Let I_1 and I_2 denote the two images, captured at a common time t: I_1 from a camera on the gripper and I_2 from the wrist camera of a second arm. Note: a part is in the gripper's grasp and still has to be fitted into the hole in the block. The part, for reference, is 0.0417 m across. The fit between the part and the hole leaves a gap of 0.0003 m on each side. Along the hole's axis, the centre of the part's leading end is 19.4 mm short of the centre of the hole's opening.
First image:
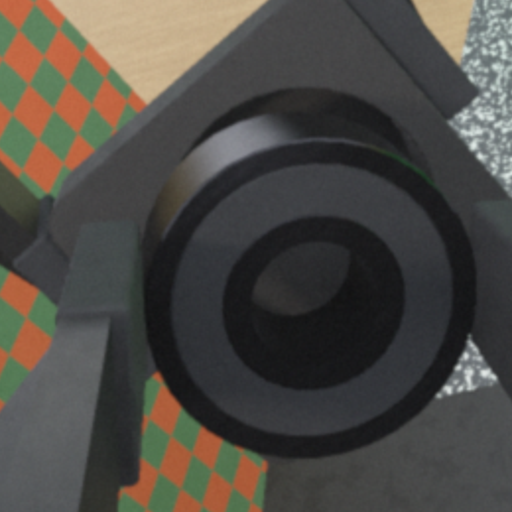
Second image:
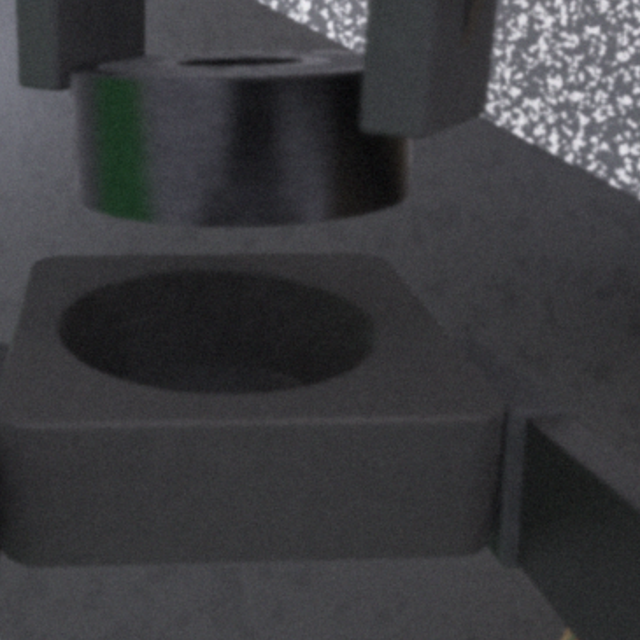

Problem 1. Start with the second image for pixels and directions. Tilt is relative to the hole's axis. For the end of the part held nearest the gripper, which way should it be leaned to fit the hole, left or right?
right

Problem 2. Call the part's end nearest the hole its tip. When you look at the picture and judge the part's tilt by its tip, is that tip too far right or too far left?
The tip is too far right.

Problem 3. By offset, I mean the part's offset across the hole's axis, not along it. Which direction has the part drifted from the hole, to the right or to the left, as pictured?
It has drifted to the right.

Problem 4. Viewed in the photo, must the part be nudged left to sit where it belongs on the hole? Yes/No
Yes

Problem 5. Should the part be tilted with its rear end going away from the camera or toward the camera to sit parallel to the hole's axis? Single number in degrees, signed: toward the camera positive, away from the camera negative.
3

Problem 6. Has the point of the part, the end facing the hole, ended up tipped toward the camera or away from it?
Toward the camera

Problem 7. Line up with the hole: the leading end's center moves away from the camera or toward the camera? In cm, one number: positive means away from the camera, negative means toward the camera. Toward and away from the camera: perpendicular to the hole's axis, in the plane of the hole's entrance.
0.26
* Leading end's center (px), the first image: x=293, y=260
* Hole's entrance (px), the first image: x=303, y=223
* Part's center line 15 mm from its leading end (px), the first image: x=313, y=301
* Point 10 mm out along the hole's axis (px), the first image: x=311, y=243
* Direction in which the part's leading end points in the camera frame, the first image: [-0.14, -0.18, 0.97]
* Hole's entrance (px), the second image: x=216, y=322
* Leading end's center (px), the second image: x=241, y=188
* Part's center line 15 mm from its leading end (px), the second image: x=239, y=68
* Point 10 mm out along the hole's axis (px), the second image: x=218, y=251
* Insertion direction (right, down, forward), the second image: [-0.01, 0.96, 0.28]
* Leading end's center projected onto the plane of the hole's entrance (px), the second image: x=236, y=330
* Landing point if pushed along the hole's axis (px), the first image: x=279, y=220
